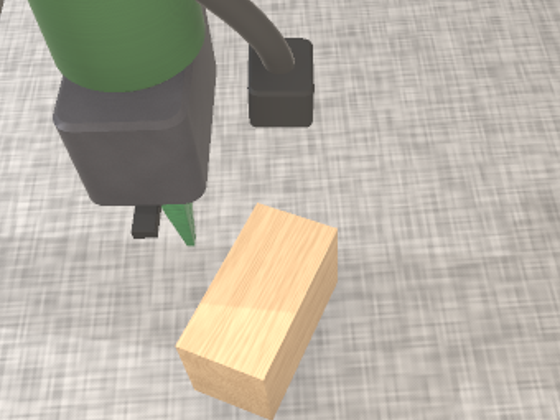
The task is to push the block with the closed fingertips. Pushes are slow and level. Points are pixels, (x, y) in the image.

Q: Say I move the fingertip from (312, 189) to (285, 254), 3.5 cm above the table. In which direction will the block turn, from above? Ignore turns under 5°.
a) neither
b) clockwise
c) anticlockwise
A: a
